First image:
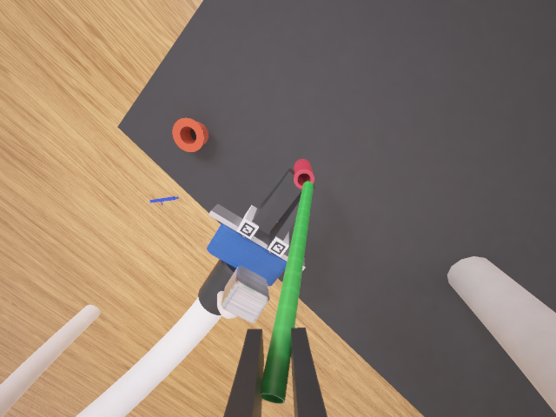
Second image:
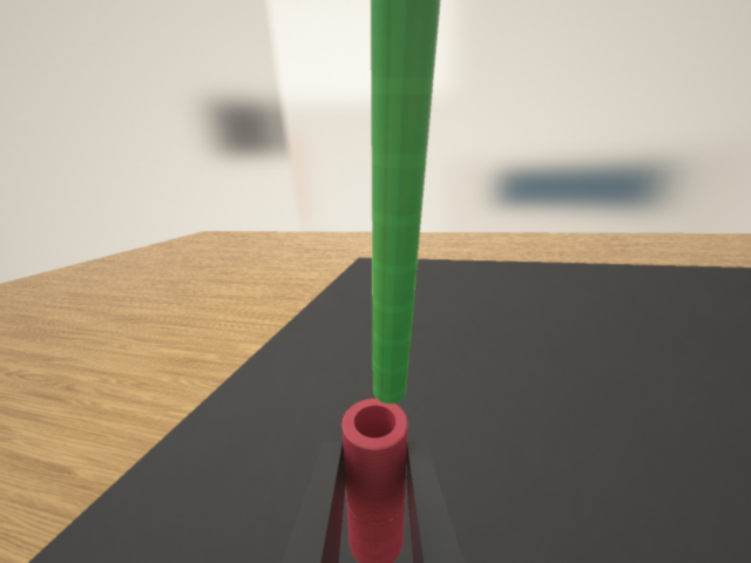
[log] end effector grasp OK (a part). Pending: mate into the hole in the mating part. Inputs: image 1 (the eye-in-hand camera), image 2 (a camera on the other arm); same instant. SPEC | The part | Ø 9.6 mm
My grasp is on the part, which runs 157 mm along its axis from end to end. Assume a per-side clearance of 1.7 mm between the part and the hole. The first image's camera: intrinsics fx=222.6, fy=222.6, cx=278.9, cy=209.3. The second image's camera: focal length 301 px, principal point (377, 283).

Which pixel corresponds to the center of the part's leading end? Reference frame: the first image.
(308, 185)
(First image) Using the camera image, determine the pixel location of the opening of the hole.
(304, 179)
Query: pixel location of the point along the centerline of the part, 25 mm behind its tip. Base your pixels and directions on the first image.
(305, 200)
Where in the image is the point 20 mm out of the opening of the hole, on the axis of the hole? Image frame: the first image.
(304, 185)
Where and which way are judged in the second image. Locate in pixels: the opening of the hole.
(375, 420)
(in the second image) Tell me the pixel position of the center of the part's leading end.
(389, 389)
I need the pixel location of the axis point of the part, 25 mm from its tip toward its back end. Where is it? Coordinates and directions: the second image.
(392, 324)
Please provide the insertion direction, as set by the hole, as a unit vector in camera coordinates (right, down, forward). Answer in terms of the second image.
[0.01, 0.94, 0.34]
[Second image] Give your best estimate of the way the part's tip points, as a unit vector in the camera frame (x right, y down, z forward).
[0.00, 0.83, 0.56]
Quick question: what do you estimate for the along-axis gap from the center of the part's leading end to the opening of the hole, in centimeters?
1.2
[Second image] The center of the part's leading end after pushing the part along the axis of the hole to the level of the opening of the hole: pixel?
(389, 421)
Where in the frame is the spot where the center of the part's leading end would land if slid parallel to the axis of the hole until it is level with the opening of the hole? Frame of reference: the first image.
(307, 182)
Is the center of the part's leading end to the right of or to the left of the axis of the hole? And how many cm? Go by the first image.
0.3 cm right
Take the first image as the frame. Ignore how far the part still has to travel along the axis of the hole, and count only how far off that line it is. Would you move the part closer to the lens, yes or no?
Yes
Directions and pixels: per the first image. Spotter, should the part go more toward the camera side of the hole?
Yes
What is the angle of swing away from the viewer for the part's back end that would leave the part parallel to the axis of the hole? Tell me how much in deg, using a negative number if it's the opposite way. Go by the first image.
-10
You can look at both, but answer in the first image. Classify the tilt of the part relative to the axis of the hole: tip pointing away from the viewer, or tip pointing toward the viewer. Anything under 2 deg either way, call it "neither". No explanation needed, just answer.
toward
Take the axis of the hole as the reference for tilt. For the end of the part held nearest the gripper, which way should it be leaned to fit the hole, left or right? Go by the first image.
right
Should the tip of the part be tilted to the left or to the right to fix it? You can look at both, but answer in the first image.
The tip should be tilted to the left.
